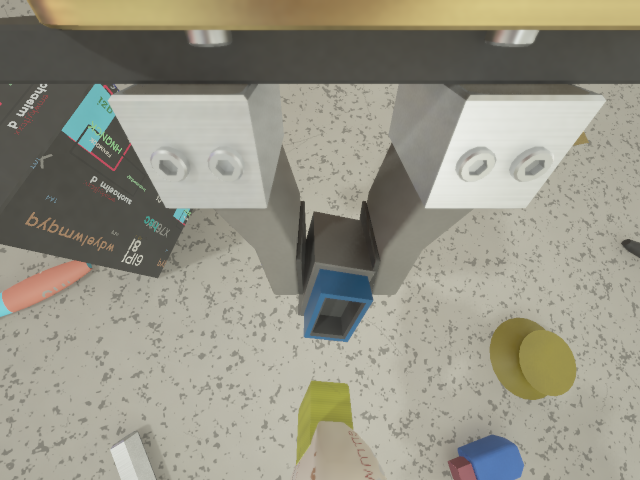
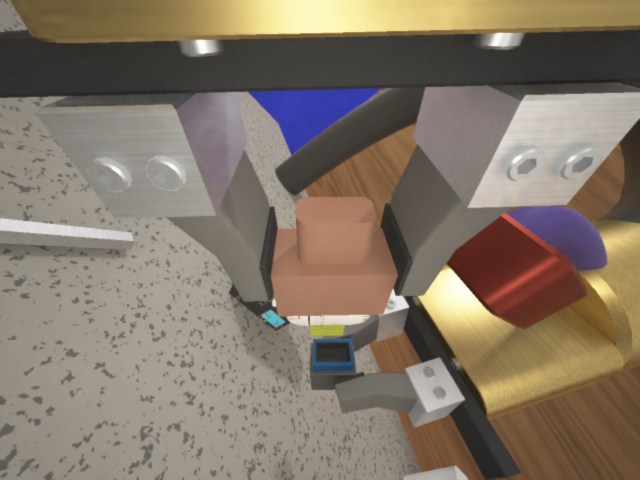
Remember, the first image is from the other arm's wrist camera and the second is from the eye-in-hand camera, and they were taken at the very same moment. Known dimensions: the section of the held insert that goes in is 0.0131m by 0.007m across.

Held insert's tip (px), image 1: [321, 395]
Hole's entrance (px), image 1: [335, 320]
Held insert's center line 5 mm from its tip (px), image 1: [322, 426]
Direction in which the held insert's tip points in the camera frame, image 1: [-0.01, -0.62, 0.78]
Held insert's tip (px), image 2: [326, 328]
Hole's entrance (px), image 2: [332, 351]
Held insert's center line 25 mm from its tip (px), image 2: [328, 292]
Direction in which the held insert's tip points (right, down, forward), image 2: [-0.01, 0.72, 0.69]
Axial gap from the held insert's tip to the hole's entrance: 15.4 mm
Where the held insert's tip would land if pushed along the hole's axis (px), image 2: [325, 344]
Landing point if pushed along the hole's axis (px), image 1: [319, 326]
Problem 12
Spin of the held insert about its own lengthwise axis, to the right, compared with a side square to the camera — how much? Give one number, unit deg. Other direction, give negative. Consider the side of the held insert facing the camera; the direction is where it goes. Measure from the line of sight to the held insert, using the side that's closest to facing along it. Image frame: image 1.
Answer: 13
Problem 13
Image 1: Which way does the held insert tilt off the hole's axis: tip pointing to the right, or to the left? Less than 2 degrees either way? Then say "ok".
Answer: ok
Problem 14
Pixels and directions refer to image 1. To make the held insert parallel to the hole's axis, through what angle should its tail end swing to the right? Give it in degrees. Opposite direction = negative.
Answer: 1
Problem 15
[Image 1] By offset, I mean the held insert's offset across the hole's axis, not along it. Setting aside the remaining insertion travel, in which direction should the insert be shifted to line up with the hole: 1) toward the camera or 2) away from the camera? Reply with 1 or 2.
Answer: 1
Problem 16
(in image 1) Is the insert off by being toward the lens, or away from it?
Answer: Away from the lens, 2.0 mm.
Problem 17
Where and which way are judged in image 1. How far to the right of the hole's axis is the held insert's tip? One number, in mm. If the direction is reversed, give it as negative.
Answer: -4.1
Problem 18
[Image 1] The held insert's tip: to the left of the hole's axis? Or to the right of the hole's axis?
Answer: Left
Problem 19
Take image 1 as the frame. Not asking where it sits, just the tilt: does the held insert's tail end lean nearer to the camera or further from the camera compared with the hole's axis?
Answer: Nearer
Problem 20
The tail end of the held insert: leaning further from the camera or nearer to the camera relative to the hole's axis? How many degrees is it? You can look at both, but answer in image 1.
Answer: 2 degrees nearer
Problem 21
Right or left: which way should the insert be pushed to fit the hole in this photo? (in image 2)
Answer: It should be pushed to the right.
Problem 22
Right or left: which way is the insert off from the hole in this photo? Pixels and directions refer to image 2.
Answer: It's off to the left.
